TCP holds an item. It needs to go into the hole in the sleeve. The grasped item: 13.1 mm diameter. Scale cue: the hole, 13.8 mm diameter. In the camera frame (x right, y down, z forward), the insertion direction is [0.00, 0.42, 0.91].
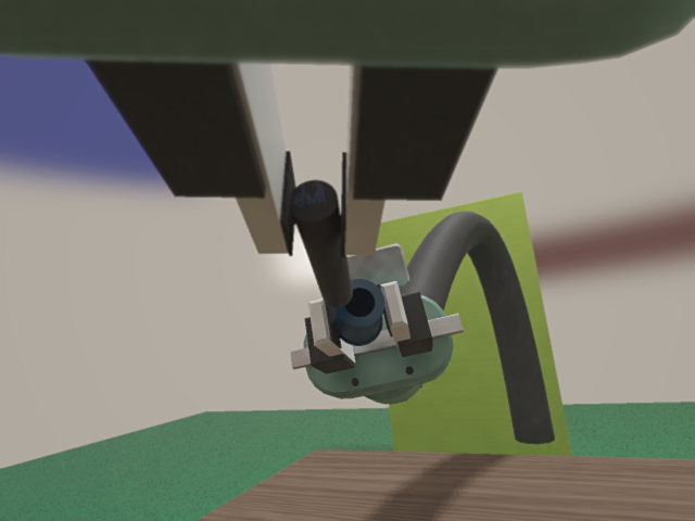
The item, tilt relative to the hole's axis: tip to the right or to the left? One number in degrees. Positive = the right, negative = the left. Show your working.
Tip at [337, 293]
50 mm back along its center line: [323, 238]
If it were straight, that would be at [333, 238]
The difference has a component of 10.0 px to the left
At about 3.21 px/mm, that's 10.0 / 3.21 = 3.1 mm
Its rear end leans asin(3.1 / 50) = 4° that way, so its tip points to the right
Answer: 4
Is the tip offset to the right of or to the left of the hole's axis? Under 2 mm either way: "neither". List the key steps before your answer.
Tip at [337, 293], hole at [359, 302]
Gap along the axis ≈ 9.9 mm
Pushed straight in, it lands at [337, 300]
Its miss has a component of 22.0 px to the left
Scale that way ≈ 2.24 px/mm
Offset = 22.0 / 2.24 = 9.8 mm
Answer: left
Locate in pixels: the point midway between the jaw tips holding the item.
[318, 224]
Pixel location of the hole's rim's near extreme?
[359, 317]
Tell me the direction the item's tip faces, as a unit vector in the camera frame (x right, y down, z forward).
[0.07, 0.42, 0.91]
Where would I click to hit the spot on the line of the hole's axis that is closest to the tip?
[360, 294]
